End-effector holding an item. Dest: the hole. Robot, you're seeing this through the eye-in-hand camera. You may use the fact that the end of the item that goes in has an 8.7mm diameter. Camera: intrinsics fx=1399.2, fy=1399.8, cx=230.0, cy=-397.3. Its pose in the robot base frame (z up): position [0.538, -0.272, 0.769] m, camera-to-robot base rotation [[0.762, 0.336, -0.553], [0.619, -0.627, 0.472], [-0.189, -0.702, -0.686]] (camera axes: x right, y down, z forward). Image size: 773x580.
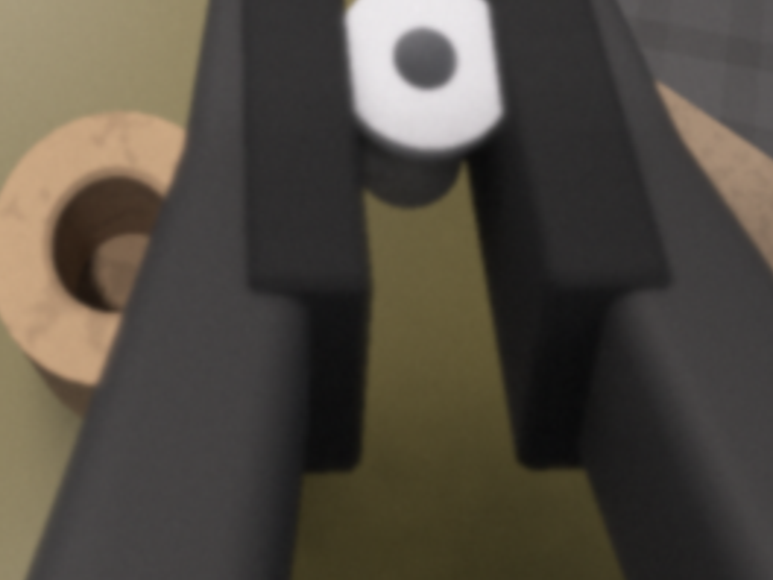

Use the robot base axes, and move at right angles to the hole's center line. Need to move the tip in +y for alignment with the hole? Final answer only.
No
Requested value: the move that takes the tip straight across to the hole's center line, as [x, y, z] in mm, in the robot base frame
[-15.1, -17.1, 3.5]
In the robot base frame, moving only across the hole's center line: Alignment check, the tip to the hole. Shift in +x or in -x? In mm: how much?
15.1 mm -x
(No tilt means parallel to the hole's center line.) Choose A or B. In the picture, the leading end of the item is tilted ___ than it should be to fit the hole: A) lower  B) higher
A
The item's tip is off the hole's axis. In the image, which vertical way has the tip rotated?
Down
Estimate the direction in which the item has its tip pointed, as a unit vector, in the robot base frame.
[-0.19, -0.03, -0.98]
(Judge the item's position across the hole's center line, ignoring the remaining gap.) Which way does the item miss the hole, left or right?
right
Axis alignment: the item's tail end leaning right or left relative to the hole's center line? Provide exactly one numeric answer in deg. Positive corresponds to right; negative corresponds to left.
-1
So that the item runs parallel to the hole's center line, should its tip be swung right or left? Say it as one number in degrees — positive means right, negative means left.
-1
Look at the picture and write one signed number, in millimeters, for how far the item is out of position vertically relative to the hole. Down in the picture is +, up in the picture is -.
-3.9 mm
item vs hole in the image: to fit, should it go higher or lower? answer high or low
low
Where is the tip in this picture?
(405,149)
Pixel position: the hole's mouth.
(114,240)
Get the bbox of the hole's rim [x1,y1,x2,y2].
[50, 173, 178, 311]
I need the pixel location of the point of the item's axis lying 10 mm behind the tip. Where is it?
(415,100)
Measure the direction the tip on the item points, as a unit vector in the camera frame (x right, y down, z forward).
[0.02, 0.65, 0.76]
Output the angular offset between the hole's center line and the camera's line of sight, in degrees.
14
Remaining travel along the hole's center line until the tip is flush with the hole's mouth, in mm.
Unclear from nearly end-on: about 5 to 18 mm. A look from the side would help.
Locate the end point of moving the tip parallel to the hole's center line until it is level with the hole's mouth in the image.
(393,189)
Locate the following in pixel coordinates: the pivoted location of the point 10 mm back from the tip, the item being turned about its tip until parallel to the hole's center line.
(417,107)
